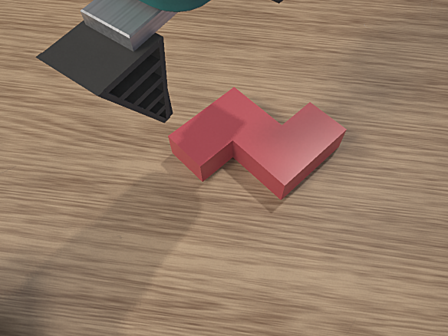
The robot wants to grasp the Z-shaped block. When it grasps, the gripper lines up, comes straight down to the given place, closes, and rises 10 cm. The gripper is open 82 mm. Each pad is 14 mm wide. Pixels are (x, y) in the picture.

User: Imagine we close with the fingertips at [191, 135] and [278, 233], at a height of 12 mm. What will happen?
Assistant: A finger hits the Z-shaped block on the way in.
